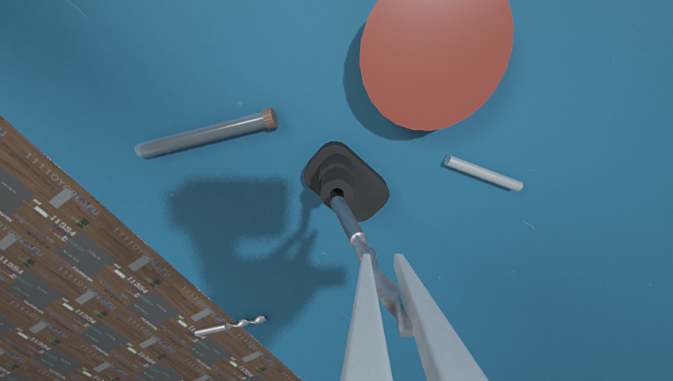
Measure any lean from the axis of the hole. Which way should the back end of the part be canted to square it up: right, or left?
It should be canted left.

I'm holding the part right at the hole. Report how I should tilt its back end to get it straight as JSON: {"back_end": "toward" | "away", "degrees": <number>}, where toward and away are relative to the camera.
{"back_end": "toward", "degrees": 2.7}

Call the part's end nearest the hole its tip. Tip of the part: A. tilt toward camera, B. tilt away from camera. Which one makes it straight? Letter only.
B

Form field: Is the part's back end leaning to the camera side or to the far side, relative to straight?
The back end leans 2.7° to the far side.
